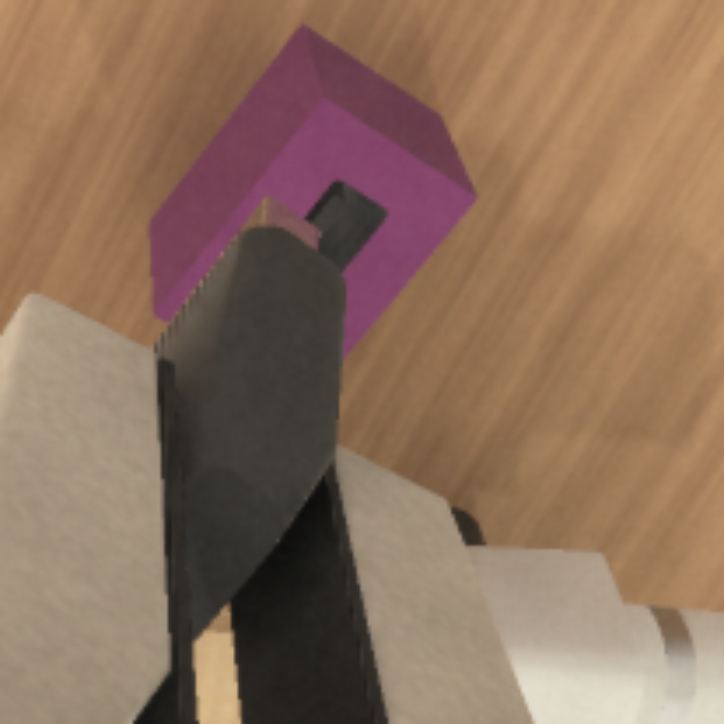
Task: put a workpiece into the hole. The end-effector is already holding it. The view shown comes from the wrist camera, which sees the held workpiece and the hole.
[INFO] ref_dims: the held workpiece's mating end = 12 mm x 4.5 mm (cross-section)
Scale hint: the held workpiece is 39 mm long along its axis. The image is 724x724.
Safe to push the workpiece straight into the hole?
Not yet. Swing the workpiece's back end 7° right and 8° away from the camera, pivoting on its tip. Move the workpiece 5.2 mm right and 5.3 mm away from the camera. Then slide it straight in.
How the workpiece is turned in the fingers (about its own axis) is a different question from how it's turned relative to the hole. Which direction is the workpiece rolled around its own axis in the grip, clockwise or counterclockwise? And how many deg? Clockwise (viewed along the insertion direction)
Clockwise, 4°
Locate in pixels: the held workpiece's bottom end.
(244, 275)
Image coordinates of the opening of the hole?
(313, 257)
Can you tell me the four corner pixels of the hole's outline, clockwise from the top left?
(336, 177), (391, 212), (291, 334), (237, 300)
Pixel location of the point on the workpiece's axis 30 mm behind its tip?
(199, 485)
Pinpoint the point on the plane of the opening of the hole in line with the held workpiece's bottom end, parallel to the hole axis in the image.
(233, 207)
